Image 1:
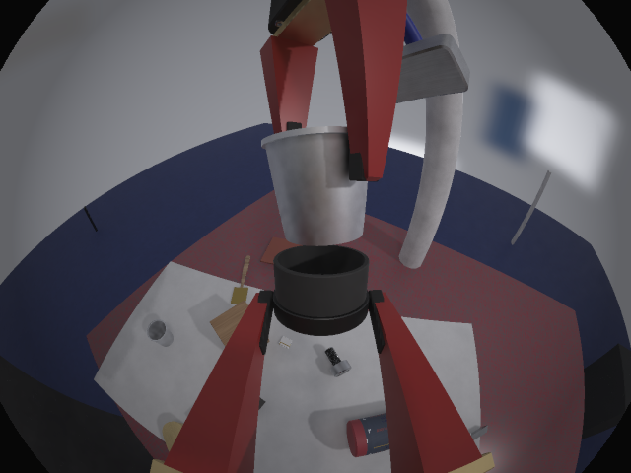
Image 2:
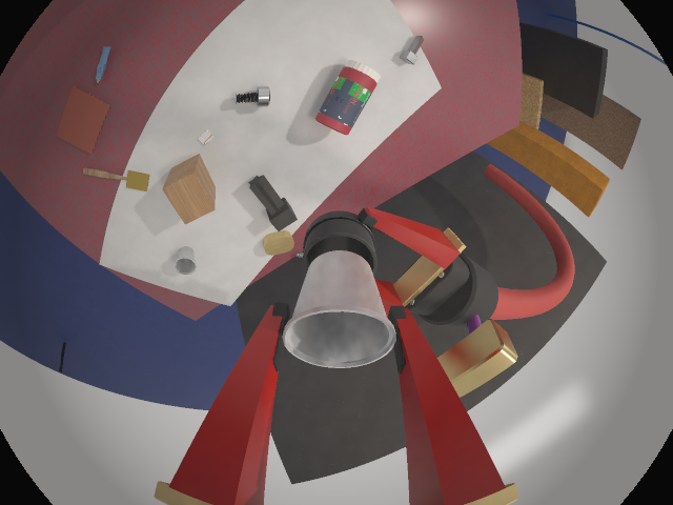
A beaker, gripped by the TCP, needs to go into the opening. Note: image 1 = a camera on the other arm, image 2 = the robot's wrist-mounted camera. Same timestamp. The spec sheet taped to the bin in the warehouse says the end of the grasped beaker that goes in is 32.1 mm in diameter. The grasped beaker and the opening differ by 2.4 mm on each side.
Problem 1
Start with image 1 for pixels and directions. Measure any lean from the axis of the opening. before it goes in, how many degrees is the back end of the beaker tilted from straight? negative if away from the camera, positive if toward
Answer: +3°
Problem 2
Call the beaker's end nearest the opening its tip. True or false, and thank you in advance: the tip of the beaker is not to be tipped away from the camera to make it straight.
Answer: True
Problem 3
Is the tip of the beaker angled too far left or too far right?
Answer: Too far right
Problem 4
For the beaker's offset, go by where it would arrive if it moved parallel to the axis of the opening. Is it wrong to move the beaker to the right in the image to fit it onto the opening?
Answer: Yes
